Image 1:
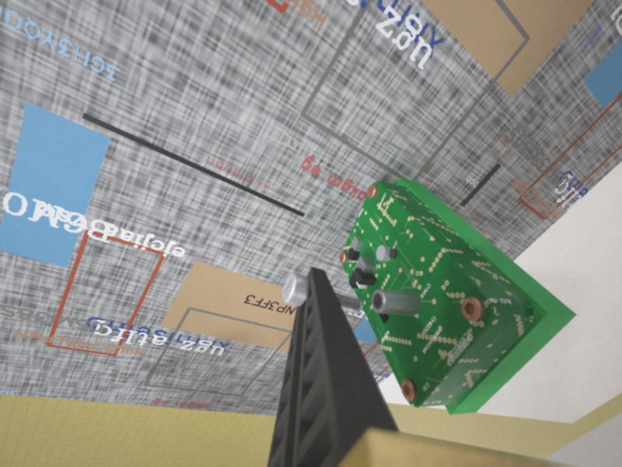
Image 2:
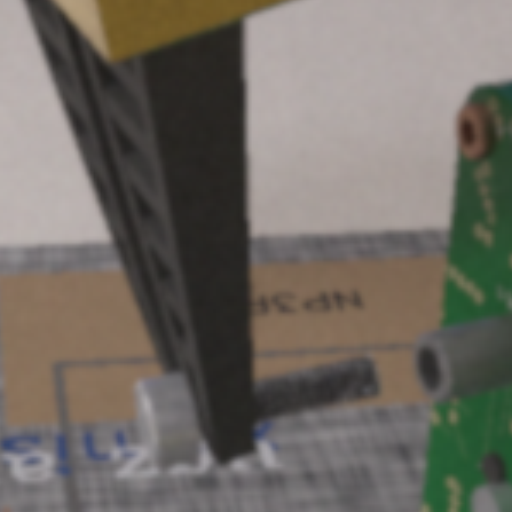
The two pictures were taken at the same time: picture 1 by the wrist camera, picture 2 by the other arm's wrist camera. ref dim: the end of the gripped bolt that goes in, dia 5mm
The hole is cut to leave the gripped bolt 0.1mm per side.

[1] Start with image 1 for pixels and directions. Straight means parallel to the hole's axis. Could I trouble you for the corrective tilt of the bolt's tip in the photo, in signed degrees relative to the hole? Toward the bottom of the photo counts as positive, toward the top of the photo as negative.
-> -11°

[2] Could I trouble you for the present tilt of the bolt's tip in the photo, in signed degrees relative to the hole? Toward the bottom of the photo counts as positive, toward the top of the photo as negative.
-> +11°

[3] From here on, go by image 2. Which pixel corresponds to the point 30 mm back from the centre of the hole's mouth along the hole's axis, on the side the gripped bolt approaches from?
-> (175, 426)

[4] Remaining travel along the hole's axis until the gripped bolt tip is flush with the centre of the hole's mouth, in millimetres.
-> 8 mm

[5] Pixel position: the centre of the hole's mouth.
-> (429, 368)

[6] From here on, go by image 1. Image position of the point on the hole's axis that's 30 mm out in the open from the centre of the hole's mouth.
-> (293, 295)

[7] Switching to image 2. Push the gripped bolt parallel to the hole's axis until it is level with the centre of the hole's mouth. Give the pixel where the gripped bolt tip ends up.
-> (436, 360)

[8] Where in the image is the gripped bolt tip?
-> (374, 375)

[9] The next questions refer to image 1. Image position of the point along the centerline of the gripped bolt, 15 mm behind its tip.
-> (317, 295)

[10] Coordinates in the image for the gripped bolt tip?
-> (357, 306)

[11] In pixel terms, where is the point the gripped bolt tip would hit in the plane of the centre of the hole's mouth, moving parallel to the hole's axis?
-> (377, 307)

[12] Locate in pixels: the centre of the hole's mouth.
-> (377, 301)

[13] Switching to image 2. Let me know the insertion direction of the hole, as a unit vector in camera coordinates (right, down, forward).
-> [0.87, -0.15, 0.48]

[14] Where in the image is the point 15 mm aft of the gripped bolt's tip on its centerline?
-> (238, 405)
